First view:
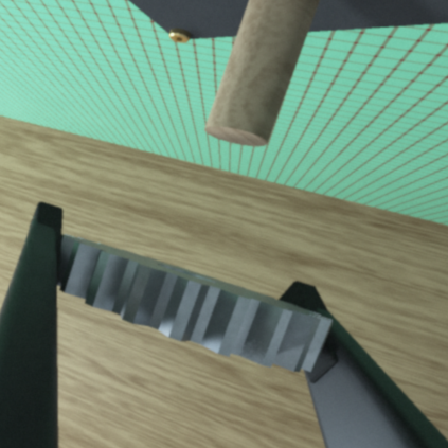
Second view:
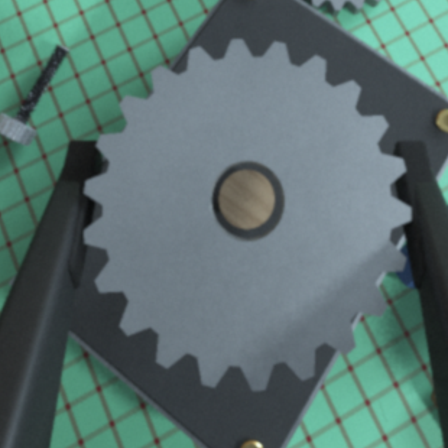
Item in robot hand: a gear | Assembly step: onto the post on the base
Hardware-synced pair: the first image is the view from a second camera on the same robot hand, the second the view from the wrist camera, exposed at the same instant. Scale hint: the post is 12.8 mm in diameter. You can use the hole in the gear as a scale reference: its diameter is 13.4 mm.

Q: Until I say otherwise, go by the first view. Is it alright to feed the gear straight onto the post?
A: Yes. It's lined up and straight, so push it straight on.
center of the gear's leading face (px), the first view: (186, 272)
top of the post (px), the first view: (235, 136)
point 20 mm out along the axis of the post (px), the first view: (202, 229)
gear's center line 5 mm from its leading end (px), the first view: (178, 294)
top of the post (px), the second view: (246, 198)
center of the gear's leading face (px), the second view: (247, 200)
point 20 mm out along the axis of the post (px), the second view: (246, 199)
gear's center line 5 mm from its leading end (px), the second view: (247, 200)
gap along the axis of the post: 30 mm
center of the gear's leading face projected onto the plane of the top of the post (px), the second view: (247, 199)
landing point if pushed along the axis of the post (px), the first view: (234, 136)

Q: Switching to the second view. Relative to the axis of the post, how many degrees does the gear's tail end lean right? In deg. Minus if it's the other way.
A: 0.0
